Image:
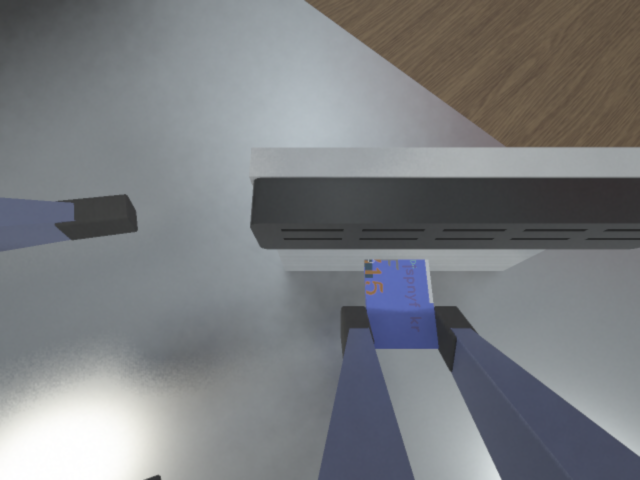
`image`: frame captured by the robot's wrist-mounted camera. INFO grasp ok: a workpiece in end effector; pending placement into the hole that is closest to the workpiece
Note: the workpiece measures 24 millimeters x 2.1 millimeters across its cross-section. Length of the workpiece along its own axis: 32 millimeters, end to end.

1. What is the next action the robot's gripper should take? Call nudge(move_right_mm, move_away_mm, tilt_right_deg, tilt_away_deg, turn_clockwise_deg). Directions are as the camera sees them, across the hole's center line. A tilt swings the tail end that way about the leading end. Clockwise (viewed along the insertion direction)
nudge(0.0, 0.0, 0, 0, 0)
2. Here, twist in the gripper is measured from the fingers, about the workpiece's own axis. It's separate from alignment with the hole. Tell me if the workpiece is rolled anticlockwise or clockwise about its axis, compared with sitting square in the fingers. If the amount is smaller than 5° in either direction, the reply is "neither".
neither
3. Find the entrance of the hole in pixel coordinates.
(393,230)
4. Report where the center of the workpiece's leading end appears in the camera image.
(395,260)
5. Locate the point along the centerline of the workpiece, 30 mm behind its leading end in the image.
(402,342)
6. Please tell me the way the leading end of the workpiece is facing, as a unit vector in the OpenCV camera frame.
[0.00, -0.94, 0.34]
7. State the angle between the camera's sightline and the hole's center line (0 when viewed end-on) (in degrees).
69°
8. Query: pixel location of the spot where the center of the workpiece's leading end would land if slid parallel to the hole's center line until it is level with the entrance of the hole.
(393,230)
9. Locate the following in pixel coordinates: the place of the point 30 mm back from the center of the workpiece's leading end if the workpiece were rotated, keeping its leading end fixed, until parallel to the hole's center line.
(402,342)
